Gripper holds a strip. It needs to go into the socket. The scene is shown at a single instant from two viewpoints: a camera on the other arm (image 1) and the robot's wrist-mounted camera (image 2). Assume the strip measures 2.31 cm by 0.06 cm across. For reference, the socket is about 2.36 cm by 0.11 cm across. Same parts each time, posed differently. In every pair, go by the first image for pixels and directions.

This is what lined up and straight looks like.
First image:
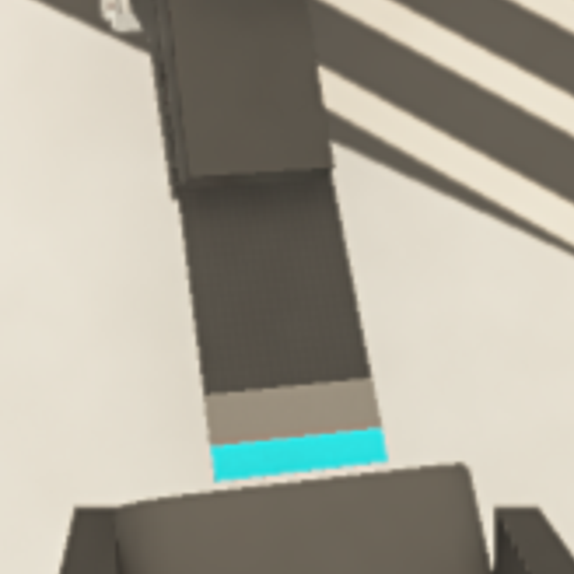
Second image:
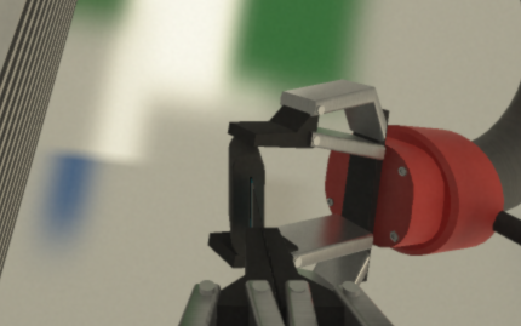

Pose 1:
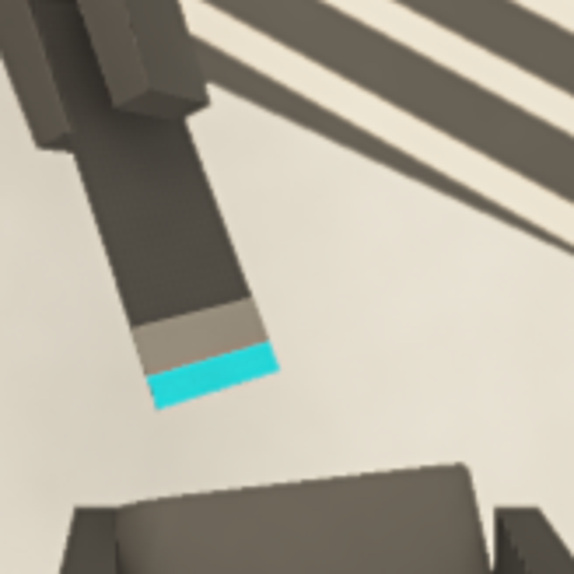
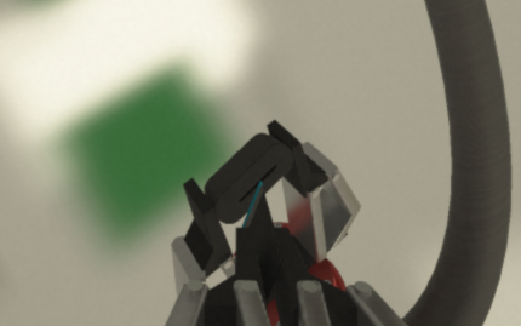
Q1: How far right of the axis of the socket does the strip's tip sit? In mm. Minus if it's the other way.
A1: -8.7
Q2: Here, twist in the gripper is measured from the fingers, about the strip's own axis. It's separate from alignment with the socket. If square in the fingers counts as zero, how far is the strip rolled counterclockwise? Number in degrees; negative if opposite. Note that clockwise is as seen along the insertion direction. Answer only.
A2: -22
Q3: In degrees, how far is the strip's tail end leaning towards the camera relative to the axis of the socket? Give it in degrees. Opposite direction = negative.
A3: 3
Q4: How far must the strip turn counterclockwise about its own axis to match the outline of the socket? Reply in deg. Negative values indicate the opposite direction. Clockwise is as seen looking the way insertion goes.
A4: -28
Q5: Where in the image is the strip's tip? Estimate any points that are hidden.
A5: (221, 390)
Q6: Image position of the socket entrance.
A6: (304, 483)

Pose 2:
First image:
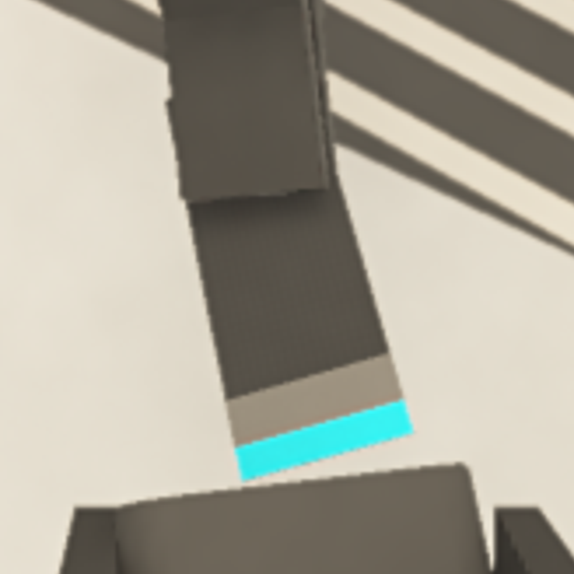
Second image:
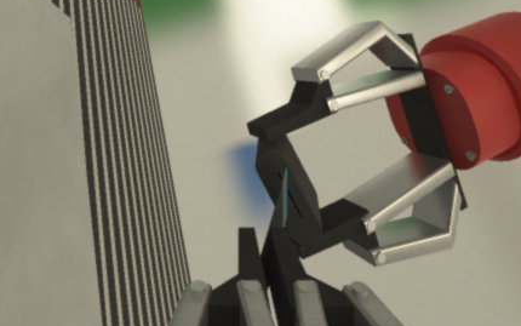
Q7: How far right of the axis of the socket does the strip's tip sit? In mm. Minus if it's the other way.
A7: 3.3
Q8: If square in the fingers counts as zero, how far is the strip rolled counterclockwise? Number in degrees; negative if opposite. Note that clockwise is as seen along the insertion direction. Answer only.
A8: 2
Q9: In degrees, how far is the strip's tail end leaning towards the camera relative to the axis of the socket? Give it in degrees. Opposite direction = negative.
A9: -11
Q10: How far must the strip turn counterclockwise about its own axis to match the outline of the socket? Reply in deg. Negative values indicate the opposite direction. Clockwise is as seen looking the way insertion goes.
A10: 28
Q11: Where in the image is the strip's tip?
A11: (327, 457)
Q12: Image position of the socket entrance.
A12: (304, 483)

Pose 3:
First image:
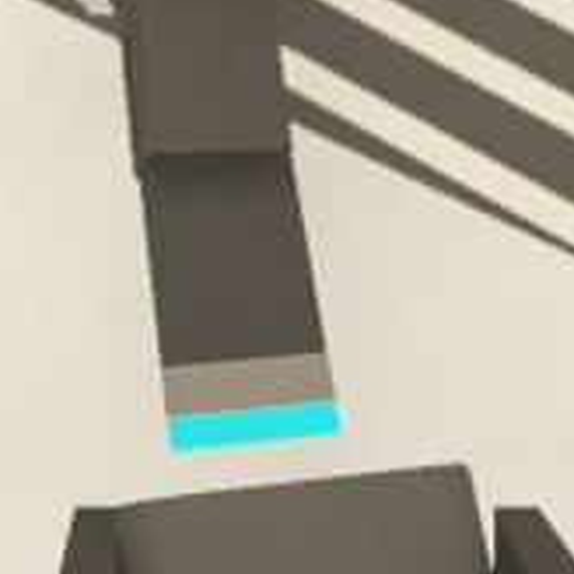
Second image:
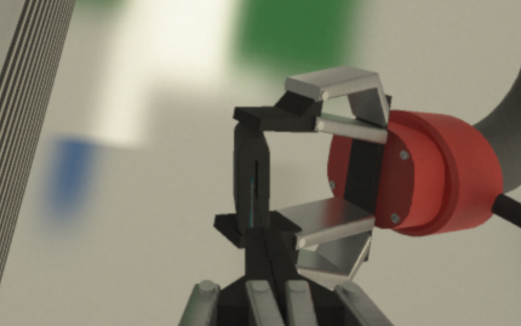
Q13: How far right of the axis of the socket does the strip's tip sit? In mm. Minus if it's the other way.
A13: -5.2
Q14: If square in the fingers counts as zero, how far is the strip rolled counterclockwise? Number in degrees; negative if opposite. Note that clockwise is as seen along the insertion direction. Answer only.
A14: 0
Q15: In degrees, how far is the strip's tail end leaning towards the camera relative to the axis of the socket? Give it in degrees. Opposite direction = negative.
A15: 0
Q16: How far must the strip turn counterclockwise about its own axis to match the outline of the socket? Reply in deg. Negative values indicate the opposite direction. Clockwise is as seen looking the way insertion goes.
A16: 0
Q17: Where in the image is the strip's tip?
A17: (257, 443)
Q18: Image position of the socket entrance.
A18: (304, 483)

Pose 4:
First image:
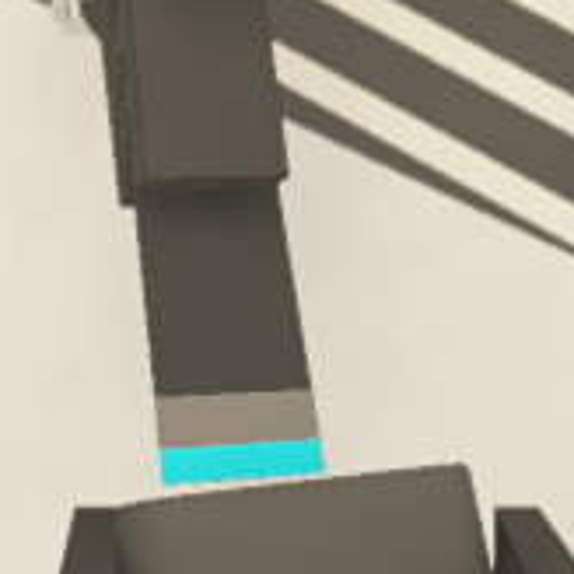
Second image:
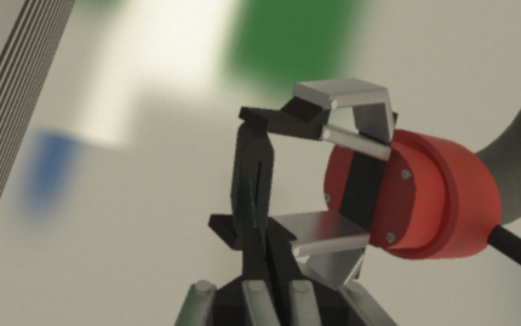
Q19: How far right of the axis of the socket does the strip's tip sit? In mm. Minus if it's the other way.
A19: -7.1
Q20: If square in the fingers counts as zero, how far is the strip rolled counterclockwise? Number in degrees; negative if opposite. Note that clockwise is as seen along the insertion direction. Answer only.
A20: 6
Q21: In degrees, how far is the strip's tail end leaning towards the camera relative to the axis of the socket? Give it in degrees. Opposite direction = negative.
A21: -1
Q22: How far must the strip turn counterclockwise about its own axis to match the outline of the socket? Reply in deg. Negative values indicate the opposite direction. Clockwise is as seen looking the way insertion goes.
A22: -12
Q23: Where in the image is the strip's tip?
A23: (246, 479)
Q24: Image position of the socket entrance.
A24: (304, 483)

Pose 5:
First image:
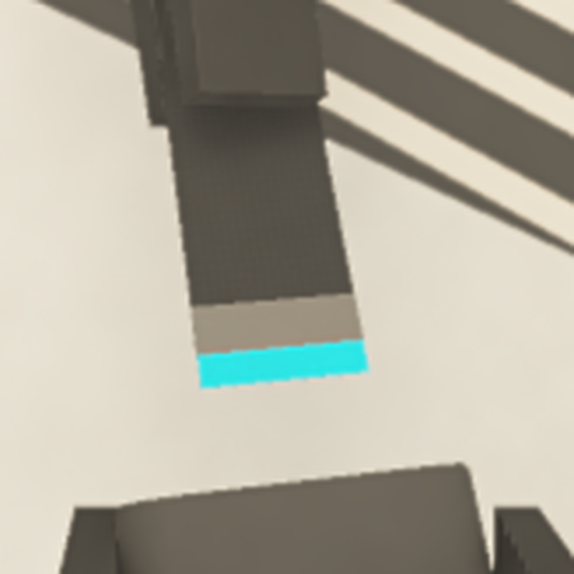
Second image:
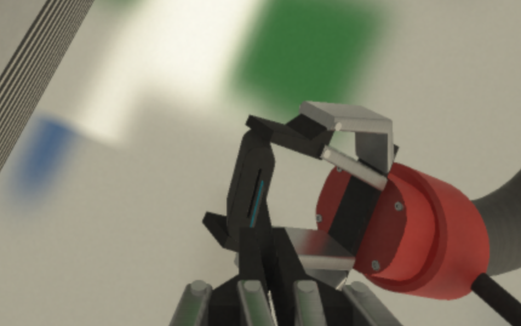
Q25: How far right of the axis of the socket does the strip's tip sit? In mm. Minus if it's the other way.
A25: -0.2
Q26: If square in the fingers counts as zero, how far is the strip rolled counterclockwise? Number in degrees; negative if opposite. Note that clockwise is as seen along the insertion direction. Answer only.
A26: -14
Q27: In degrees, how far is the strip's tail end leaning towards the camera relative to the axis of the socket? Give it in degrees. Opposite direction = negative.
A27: 0
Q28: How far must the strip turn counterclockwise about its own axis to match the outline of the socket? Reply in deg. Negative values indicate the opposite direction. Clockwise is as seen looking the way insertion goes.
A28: 0
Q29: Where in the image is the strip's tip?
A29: (286, 380)
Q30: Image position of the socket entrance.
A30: (304, 483)
